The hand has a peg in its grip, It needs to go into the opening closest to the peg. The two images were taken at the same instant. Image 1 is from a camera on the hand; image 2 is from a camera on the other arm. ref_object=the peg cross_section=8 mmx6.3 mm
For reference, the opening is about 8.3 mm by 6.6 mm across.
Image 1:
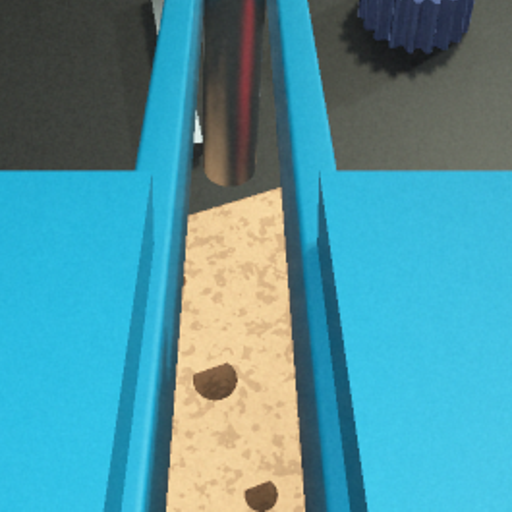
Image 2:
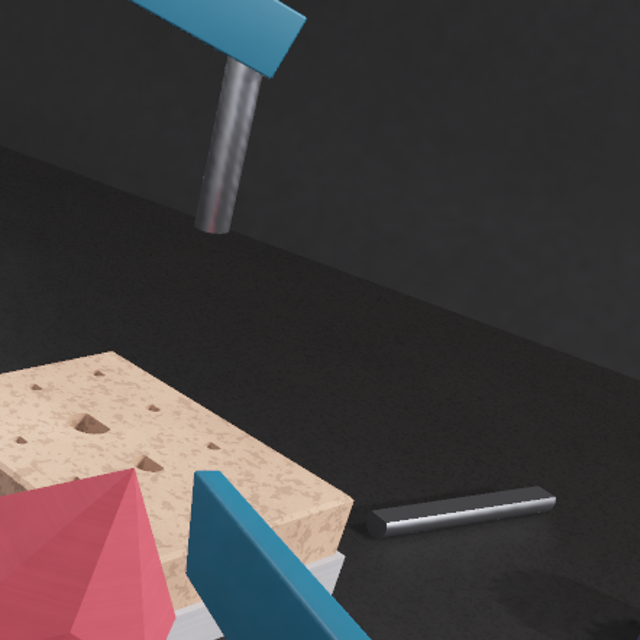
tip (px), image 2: (212, 227)
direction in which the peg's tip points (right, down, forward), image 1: [-0.02, 0.73, 0.69]
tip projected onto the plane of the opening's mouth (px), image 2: (154, 467)
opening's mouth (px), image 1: (215, 379)
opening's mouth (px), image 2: (147, 463)
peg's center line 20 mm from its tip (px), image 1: (232, 76)
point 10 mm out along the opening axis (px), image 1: (215, 351)
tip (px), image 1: (229, 164)
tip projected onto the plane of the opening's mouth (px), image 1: (225, 374)
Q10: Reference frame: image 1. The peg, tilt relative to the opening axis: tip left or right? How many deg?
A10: 0°
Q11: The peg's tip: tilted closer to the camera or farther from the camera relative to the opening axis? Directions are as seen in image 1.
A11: farther
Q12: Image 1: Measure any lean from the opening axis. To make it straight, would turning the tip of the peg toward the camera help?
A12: Yes
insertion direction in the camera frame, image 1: [-0.02, 0.76, 0.66]
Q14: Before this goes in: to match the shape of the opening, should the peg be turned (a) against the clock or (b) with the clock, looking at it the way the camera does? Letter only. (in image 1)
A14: a
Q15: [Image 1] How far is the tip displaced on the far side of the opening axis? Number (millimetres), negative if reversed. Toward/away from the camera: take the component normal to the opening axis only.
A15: 1.0
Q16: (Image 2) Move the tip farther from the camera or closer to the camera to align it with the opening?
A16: farther
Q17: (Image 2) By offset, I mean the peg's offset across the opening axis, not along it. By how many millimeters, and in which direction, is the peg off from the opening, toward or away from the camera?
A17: 1.3 mm toward the camera
